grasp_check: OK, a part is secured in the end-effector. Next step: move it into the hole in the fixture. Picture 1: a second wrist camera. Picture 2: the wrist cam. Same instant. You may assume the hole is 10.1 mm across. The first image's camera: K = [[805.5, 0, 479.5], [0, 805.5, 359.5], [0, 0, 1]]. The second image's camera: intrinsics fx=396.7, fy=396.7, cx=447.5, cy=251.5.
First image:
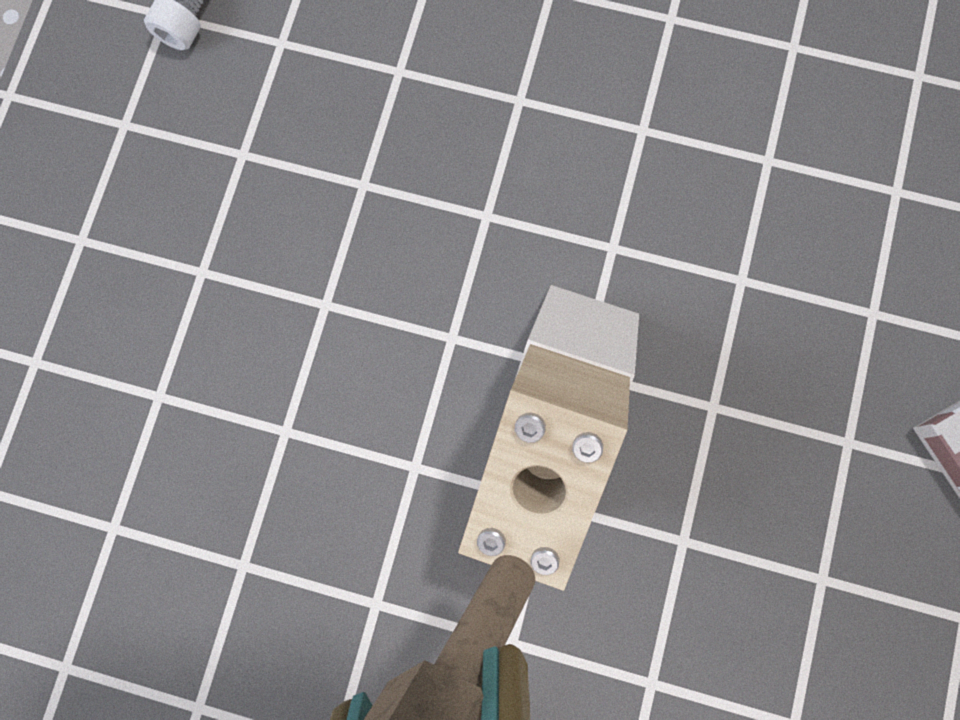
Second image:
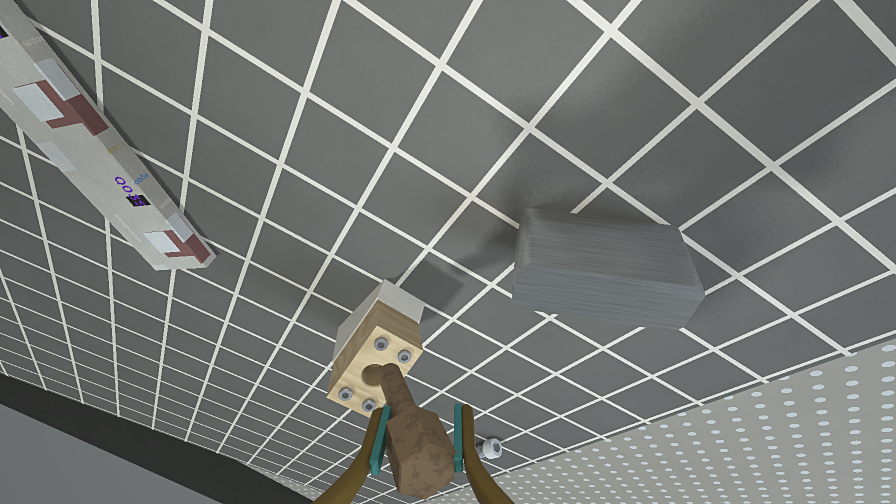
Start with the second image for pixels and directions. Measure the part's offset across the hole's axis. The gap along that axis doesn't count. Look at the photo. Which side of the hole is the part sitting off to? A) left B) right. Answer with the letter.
B
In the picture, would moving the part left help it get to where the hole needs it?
Yes
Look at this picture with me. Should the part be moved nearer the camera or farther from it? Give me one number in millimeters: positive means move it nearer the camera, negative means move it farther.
-8.9 mm
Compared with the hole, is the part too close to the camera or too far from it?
Too close
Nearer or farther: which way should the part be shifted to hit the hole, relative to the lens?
Farther
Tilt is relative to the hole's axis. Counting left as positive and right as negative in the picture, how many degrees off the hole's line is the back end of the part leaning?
-10.9°
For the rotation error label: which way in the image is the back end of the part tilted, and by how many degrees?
Right, 10.9°
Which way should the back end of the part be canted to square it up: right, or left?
It should be canted left.
